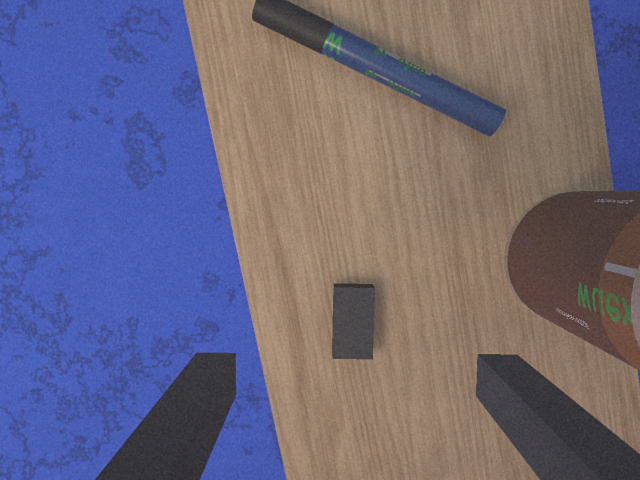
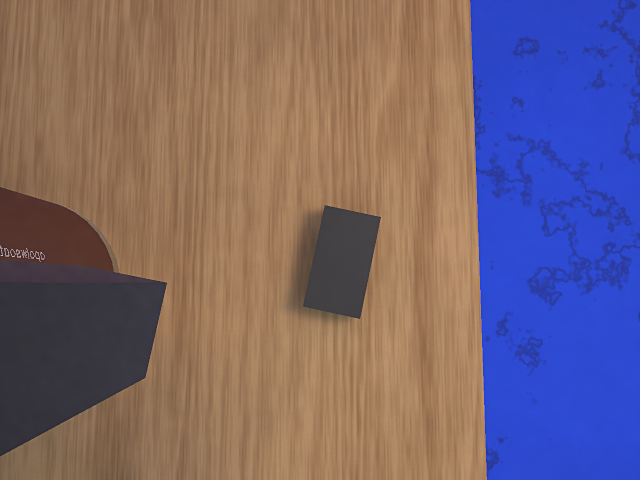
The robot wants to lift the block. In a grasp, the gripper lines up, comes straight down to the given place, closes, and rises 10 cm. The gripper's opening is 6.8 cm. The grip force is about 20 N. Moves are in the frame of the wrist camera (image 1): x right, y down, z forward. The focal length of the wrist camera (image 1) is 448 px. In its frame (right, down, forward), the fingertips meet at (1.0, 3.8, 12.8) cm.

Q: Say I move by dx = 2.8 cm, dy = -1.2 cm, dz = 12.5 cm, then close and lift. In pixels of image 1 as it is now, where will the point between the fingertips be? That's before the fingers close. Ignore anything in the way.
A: (388, 286)

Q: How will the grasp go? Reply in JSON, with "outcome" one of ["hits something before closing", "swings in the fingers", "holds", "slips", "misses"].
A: {"outcome": "slips"}
